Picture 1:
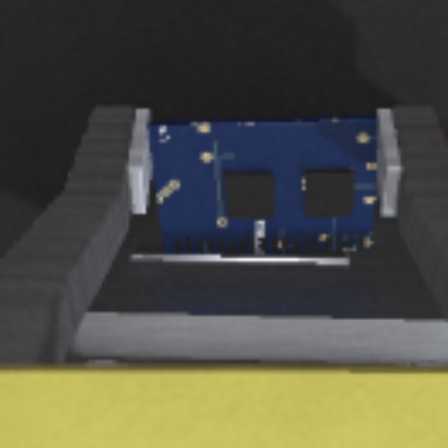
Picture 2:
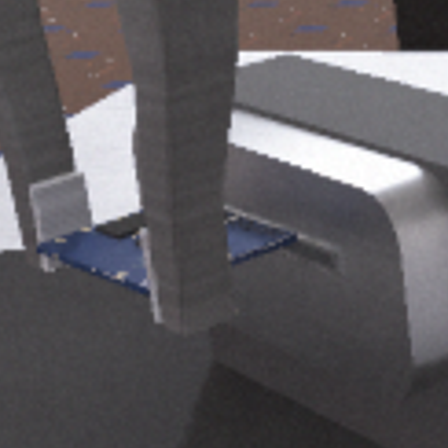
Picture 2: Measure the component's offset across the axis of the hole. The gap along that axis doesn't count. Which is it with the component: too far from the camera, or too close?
Too far from the camera, 3.6 mm.
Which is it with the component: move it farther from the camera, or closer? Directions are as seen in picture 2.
Move it closer to the camera, 3.6 mm.
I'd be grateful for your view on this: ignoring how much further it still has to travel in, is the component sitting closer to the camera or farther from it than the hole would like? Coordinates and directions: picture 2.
farther
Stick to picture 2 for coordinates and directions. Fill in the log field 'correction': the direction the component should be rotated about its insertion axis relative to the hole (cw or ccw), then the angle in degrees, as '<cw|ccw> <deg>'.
cw 2
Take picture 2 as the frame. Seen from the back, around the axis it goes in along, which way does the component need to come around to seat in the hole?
Clockwise
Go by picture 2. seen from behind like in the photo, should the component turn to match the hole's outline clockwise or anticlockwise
clockwise
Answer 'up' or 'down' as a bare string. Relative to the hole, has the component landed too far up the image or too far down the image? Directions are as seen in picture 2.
up
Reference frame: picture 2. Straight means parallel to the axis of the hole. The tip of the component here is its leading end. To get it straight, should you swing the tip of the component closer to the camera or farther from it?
closer
